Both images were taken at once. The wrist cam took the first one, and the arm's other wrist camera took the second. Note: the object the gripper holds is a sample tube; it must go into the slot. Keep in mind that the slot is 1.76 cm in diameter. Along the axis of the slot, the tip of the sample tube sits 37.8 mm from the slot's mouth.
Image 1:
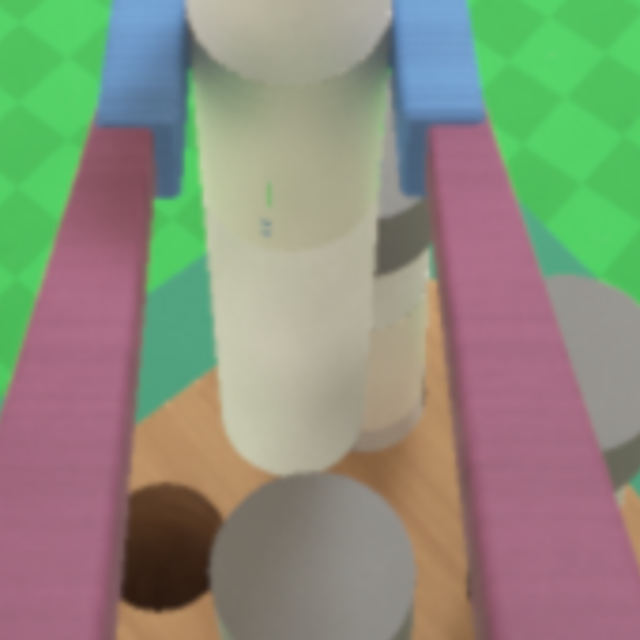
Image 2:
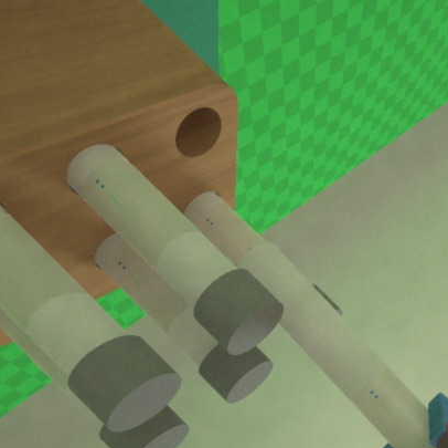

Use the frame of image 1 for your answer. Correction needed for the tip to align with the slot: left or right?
left
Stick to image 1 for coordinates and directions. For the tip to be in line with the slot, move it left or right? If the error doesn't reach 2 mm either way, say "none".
left
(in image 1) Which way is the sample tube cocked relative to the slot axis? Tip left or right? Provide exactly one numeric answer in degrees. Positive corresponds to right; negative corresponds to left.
-1
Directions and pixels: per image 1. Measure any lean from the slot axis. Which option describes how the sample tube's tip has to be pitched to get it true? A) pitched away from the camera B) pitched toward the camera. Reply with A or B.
B
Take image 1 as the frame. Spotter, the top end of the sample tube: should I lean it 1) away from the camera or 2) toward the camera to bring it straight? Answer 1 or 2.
1
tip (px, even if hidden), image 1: (293, 409)
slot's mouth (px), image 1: (162, 546)
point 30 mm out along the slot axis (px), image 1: (140, 453)
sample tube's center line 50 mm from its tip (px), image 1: (291, 210)
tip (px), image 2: (254, 259)
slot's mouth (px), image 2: (199, 133)
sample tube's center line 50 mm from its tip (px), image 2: (354, 367)
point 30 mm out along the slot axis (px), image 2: (264, 196)
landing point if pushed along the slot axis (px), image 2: (175, 182)
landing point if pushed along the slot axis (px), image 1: (303, 531)
